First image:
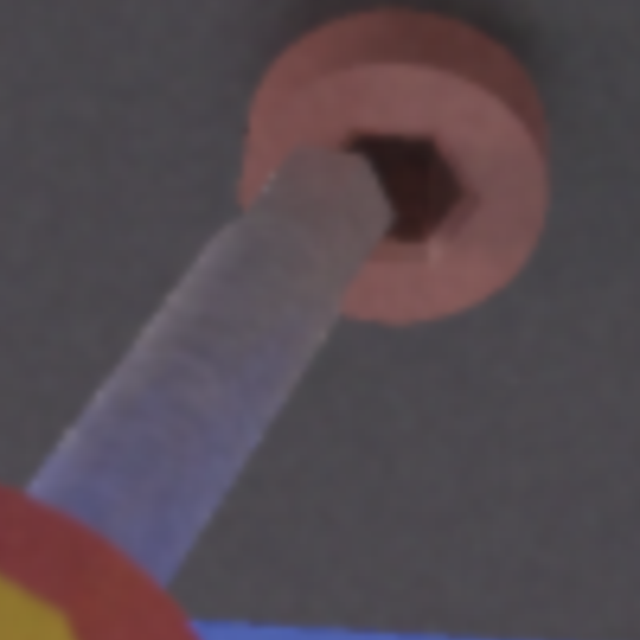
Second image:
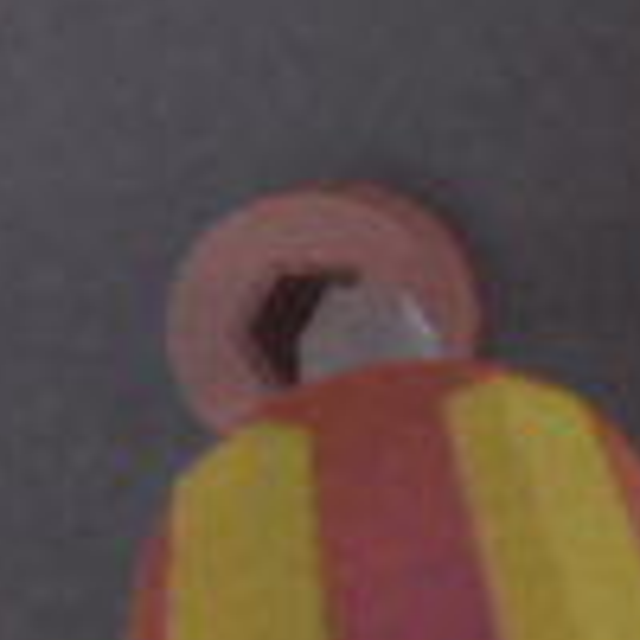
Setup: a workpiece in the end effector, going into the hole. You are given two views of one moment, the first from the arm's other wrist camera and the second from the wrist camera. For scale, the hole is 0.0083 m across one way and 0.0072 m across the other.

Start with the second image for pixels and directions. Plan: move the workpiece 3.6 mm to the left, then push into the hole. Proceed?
Not yet. Swing the workpiece's rear end 15° to the left and 5° toward the top of the picture, pivoting on its tip. Then make that move, and slide it straight in.
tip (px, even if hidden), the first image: (329,200)
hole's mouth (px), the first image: (392,197)
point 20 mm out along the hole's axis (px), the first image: (378,405)
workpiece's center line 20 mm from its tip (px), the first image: (211,370)
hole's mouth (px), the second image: (312,333)
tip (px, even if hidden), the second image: (367,338)
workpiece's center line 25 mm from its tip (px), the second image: (387,455)
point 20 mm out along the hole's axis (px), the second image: (221,399)
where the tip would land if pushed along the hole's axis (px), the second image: (371,335)
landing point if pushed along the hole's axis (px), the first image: (330,190)
